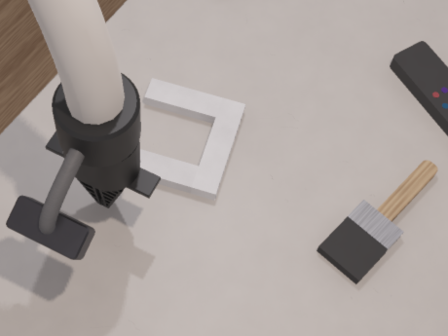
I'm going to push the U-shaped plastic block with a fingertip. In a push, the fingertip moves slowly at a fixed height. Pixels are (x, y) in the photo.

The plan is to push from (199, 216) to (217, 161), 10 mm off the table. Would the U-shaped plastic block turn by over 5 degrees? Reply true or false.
true

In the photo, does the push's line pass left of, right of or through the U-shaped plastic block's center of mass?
Right of it

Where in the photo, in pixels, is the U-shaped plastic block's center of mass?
(190, 140)

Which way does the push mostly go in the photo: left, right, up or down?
up
